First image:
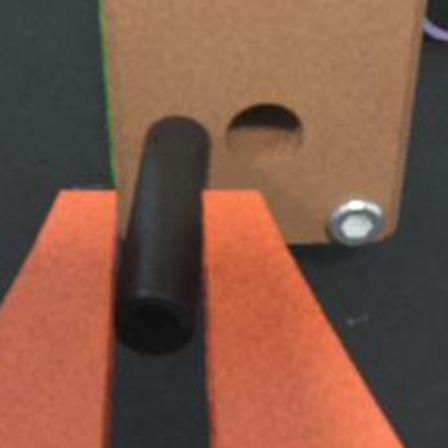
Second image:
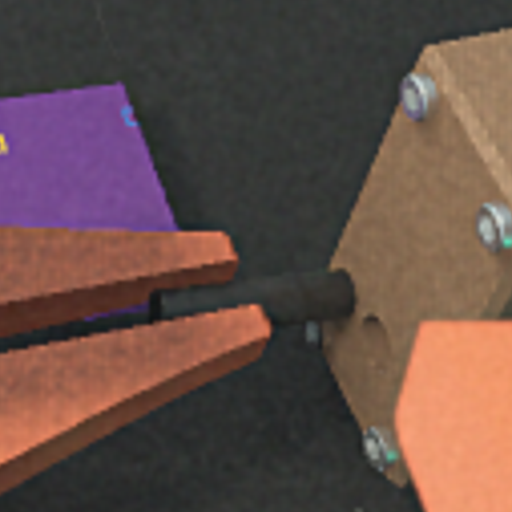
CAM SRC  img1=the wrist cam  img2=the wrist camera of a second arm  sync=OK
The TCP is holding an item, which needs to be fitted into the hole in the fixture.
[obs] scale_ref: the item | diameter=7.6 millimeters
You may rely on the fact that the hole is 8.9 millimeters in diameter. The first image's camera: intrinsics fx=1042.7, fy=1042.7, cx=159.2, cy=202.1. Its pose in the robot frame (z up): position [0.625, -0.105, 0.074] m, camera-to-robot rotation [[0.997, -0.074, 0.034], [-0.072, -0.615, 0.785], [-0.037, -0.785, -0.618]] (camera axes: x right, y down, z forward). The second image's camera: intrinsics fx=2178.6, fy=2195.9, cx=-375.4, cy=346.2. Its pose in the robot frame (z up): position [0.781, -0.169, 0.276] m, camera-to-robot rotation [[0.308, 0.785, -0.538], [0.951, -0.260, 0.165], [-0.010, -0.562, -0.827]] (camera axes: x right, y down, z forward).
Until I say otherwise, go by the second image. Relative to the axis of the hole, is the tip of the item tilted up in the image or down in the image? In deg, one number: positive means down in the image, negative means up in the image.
6
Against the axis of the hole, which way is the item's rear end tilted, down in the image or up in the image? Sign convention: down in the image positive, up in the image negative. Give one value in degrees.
-6
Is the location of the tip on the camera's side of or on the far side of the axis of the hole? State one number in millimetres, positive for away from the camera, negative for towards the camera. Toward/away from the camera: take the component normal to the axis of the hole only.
5
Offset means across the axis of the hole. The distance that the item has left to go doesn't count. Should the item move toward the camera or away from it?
toward
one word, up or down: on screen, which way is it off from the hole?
up
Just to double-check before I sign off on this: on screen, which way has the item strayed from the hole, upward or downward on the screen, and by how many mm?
Upward, 8 mm
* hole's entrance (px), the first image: [264, 136]
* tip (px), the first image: [177, 144]
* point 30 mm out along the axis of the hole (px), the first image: [291, 328]
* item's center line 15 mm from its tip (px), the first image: [166, 226]
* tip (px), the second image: [344, 294]
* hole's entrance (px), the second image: [375, 343]
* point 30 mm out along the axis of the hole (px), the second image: [186, 385]
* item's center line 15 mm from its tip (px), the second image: [249, 304]
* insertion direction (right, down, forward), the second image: [0.97, -0.20, 0.13]
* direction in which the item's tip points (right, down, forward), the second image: [0.99, -0.11, 0.11]
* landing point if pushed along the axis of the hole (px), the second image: [347, 293]
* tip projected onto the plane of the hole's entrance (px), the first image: [177, 142]
